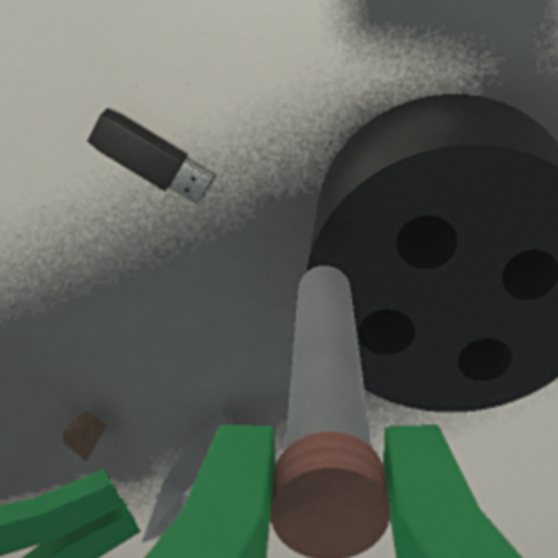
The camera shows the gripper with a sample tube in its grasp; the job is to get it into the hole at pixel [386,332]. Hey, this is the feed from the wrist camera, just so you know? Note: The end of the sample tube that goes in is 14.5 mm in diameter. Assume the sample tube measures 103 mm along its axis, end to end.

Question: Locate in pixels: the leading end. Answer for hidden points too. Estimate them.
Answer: [324, 289]
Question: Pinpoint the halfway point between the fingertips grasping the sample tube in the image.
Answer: [329, 451]
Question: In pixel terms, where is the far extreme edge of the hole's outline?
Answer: [385, 355]
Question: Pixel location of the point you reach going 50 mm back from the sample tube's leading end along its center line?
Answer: [326, 364]
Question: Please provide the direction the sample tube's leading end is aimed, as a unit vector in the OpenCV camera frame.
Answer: [0.00, -0.23, 0.97]
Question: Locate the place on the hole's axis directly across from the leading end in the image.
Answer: [387, 365]
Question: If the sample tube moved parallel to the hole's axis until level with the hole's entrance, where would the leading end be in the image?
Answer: [327, 259]
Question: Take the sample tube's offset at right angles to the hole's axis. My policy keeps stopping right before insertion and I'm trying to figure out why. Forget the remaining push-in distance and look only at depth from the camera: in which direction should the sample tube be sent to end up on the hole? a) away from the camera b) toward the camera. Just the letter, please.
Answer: a
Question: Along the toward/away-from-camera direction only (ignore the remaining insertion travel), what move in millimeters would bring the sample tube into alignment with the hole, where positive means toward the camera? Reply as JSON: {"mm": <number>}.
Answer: {"mm": -26.4}
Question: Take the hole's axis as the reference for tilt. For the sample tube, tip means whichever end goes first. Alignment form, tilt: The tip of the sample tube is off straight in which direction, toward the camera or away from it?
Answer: The tip is off straight by 14.1° away from the camera.
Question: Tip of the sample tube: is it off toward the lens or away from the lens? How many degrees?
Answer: Away from the lens, 14.1°
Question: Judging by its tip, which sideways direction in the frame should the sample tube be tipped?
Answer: Right
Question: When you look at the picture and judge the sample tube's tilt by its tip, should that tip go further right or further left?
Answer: The tip should go further right.
